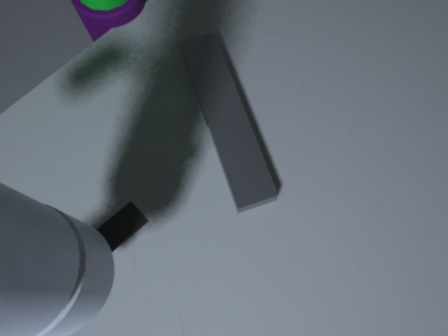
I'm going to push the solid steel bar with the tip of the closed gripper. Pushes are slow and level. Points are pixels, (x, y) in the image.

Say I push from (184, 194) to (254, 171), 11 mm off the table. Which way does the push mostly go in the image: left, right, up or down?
right

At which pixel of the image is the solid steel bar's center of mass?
(225, 116)

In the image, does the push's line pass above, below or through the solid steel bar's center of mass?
Below it

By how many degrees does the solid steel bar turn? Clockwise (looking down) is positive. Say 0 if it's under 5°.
-19
